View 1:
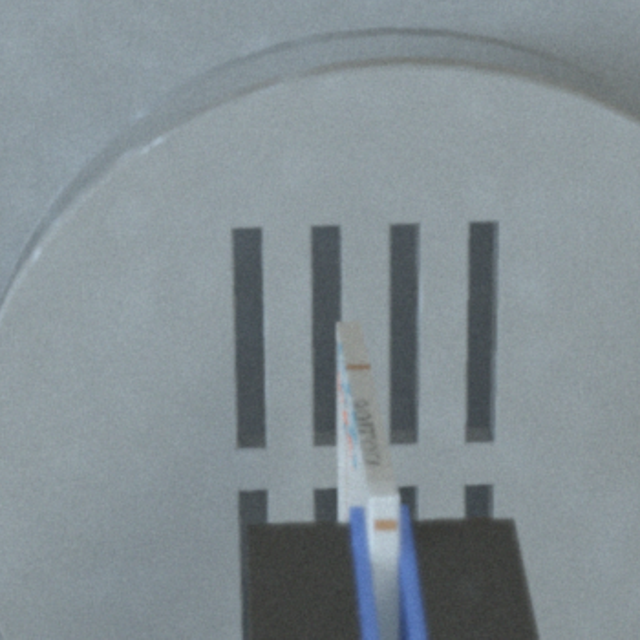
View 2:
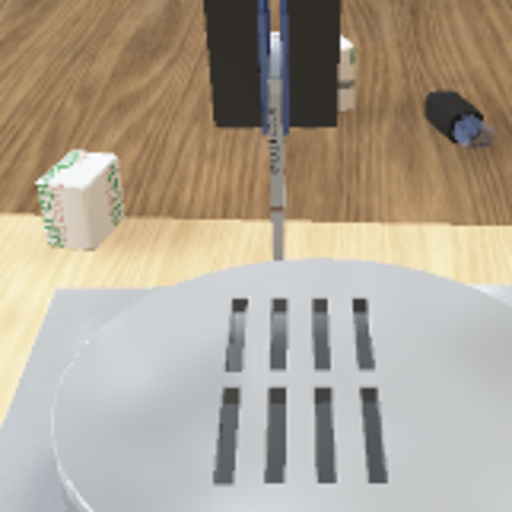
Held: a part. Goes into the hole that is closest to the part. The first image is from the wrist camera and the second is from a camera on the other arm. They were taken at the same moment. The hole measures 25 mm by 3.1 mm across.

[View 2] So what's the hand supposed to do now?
It's lined up and straight, so guide it straight in.
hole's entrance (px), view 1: (327, 339)
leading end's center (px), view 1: (348, 441)
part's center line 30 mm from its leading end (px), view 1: (382, 629)
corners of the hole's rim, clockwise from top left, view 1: (311, 227), (341, 226), (343, 446), (314, 447)
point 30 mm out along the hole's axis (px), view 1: (351, 479)
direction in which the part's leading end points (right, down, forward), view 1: [0.00, -0.27, 0.96]
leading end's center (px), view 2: (279, 227)
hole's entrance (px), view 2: (279, 332)
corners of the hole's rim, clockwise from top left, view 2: (272, 298), (287, 298), (286, 370), (269, 370)
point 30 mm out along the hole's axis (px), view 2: (276, 191)
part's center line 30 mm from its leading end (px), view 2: (276, 65)
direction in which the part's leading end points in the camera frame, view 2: [0.01, 0.84, 0.54]
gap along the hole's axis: 22.8 mm
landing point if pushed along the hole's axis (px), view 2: (281, 332)
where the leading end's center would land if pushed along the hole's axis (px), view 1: (331, 339)
